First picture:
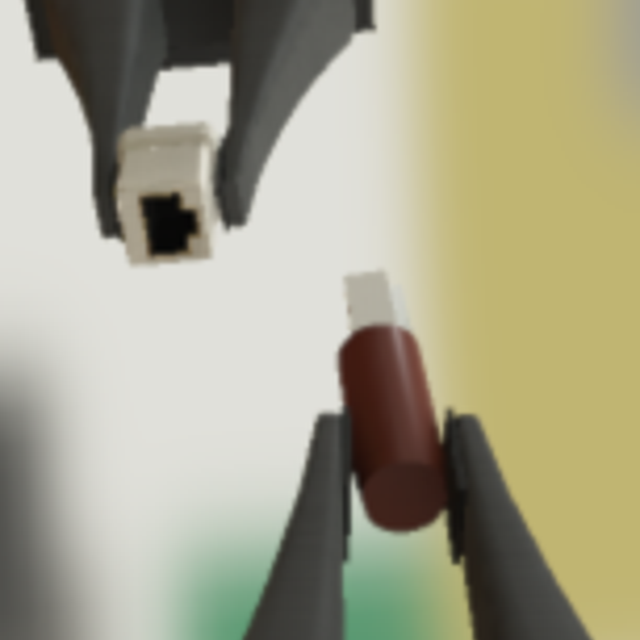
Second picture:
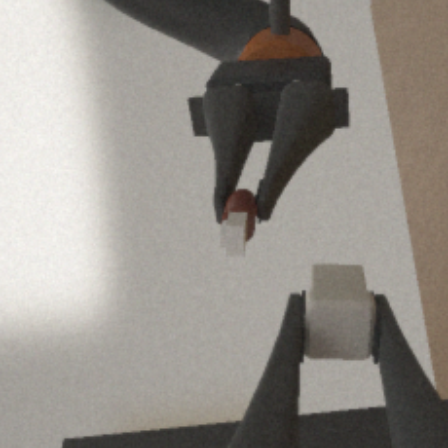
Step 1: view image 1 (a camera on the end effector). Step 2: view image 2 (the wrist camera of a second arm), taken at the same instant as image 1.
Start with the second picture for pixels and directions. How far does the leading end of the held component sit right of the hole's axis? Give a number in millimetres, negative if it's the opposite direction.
-34.0
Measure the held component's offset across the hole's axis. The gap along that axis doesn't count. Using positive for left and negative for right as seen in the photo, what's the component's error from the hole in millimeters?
+34.0 mm
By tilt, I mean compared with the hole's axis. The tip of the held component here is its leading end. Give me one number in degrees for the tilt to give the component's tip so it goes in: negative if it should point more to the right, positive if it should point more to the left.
+2°
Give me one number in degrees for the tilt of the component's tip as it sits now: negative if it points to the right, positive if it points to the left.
-2°
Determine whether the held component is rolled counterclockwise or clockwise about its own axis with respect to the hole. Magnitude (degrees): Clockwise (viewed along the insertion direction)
2° counterclockwise
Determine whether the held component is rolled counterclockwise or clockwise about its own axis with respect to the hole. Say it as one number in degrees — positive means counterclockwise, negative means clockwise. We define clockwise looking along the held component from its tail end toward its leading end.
2
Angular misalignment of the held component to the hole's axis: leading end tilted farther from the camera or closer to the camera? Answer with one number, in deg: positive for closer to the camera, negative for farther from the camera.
5
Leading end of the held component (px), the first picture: (367, 301)
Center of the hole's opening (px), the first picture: (164, 224)
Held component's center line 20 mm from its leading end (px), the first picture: (383, 382)
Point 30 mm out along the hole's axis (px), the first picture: (151, 313)
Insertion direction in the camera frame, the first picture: [-0.06, -0.48, 0.87]
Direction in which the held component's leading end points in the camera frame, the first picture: [-0.10, -0.55, 0.83]
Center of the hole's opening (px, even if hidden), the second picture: (335, 287)
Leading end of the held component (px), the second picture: (234, 241)
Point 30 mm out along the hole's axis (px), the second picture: (332, 242)
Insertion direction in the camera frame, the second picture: [0.04, 0.40, -0.91]
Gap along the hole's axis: 31.2 mm
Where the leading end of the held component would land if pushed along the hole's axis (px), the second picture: (223, 287)
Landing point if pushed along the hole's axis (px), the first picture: (355, 211)
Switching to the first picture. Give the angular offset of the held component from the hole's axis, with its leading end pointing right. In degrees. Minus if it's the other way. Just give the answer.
-3
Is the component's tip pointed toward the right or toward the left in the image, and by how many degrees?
Toward the left, 3°
